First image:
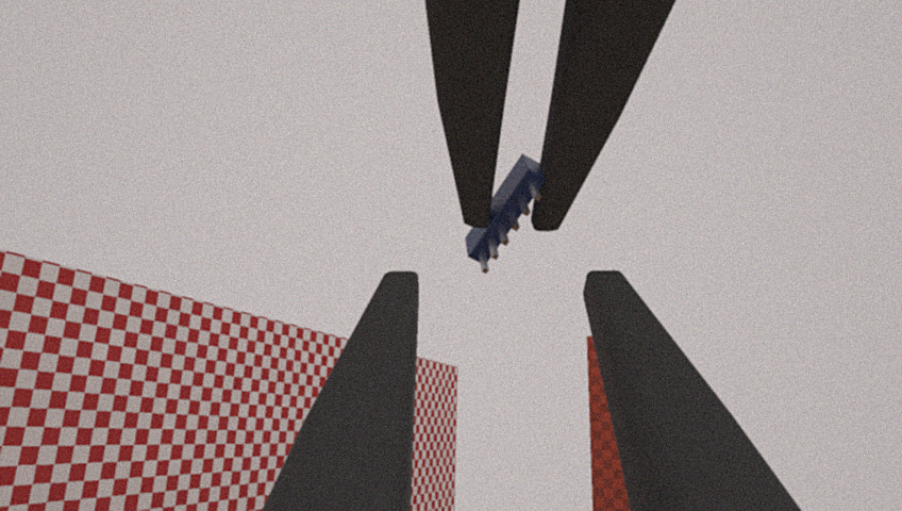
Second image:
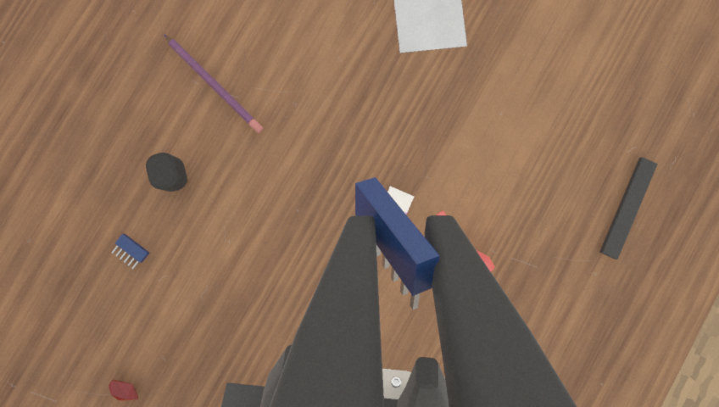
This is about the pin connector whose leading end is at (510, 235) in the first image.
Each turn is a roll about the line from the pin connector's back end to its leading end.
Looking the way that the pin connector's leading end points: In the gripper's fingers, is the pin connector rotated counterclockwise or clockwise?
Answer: Counterclockwise
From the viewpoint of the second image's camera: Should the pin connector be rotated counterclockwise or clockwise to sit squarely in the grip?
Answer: Clockwise
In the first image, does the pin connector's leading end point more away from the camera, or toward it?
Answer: Toward
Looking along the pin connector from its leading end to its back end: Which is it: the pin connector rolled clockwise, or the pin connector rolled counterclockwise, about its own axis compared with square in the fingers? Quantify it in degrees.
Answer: Clockwise, 26°
